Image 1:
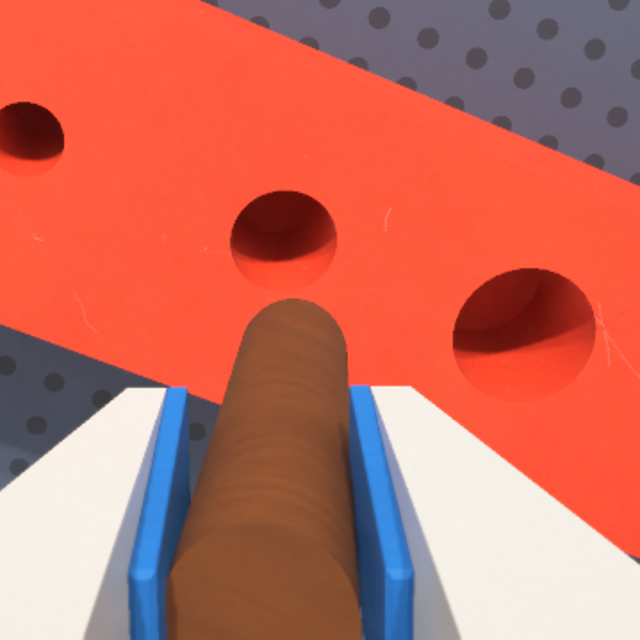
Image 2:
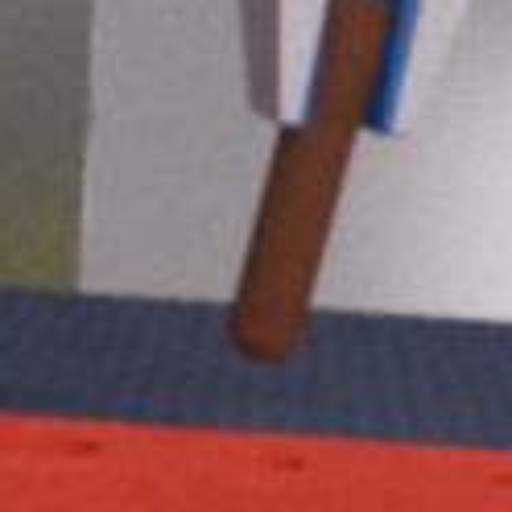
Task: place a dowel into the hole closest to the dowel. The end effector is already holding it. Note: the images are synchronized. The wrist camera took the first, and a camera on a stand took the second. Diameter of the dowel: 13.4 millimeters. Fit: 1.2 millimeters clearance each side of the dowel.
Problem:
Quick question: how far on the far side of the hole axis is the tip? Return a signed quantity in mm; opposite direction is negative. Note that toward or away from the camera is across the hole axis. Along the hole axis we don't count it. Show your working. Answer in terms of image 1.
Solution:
Image 1: tip at (295, 338), hole at (283, 241)
Image 2: tip at (255, 360), hole at (264, 461)
Let g be the gap along the axis, d the offset away from image 1's camera, and s the offset to the right in image 1
s ≈ -1.3 mm
In image 1 it looks 12.6 mm out along the axis: 0.36 g + 0.93 d + 0.01 s = 12.6
In image 2 it looks 17.8 mm out along the axis: 0.98 g + 0.15 d - 0.1 s = 17.8
Solving: g = 17.0 mm, d = 7.0 mm
Answer: 7.0

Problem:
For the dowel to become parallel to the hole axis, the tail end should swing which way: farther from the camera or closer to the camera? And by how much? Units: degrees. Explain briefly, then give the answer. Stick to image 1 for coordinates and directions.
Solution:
If it were straight, the dowel would be seen about 27° from end-on
It's seen about 16° from end-on
Its tail end leans 27 - 16 = 11° closer to the camera, so its tip points farther from the camera
Answer: 11° farther
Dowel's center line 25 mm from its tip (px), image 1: (286, 404)
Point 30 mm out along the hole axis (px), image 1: (304, 333)
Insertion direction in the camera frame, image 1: [-0.05, -0.23, 0.97]
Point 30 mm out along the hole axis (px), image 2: (276, 293)
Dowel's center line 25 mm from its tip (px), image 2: (291, 227)
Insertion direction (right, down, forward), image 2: [-0.05, 0.98, 0.21]
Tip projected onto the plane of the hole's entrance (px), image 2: (248, 453)
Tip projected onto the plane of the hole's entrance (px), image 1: (284, 286)
